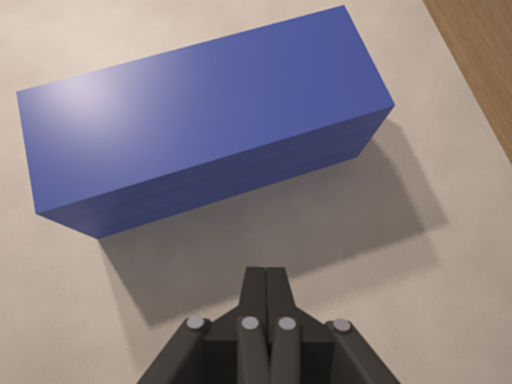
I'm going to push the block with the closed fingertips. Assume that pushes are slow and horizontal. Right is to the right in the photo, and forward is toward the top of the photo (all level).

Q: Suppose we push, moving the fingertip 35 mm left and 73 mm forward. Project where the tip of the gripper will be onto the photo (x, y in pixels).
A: (182, 115)

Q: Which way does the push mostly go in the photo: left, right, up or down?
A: up

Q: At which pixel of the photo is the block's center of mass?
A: (212, 129)

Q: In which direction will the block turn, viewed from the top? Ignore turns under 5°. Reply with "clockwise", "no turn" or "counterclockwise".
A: clockwise
